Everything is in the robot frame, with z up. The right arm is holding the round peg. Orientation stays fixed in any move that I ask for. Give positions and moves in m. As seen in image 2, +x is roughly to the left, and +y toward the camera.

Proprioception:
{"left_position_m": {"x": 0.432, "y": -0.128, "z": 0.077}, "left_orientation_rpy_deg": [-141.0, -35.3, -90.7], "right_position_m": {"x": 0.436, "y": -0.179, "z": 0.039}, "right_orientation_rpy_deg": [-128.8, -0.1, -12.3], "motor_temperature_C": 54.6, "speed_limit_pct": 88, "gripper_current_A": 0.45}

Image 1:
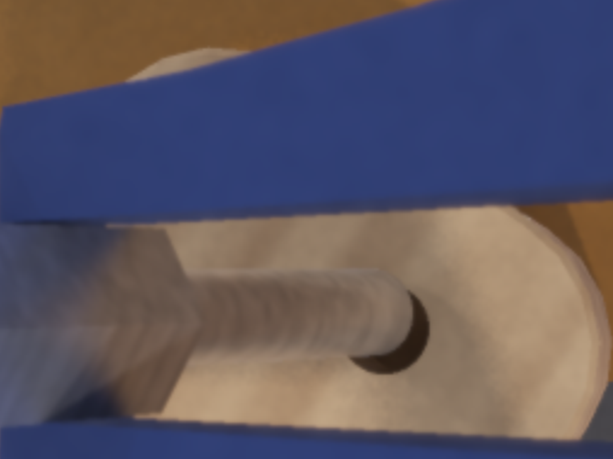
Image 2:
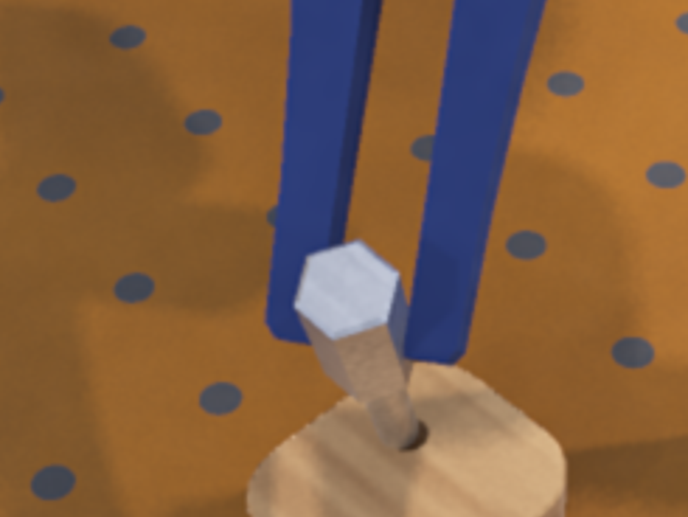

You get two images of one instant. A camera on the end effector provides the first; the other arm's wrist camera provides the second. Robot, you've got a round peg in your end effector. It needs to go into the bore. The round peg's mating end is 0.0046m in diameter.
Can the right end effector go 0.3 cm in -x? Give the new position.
{"x": 0.433, "y": -0.179, "z": 0.039}
